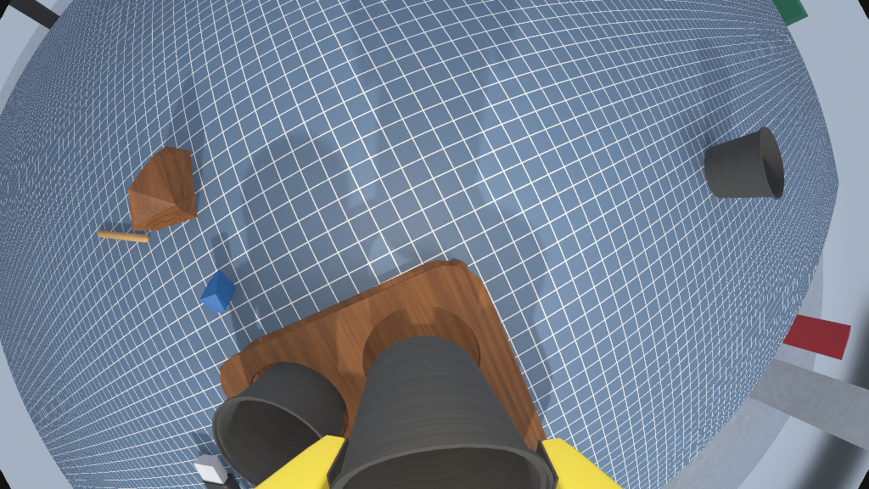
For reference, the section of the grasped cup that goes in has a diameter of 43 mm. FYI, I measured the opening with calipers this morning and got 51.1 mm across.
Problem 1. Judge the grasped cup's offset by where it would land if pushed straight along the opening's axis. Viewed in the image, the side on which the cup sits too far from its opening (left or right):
Left
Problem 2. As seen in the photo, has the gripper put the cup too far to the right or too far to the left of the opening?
It has put it too far to the left.
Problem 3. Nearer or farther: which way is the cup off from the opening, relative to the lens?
Farther
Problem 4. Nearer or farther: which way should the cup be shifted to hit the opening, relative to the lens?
Nearer
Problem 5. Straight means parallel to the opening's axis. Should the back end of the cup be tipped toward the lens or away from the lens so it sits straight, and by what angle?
Toward the lens, 6°
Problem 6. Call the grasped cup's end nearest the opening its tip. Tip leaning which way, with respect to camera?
Toward the camera.
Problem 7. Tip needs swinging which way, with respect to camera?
Away from the camera.
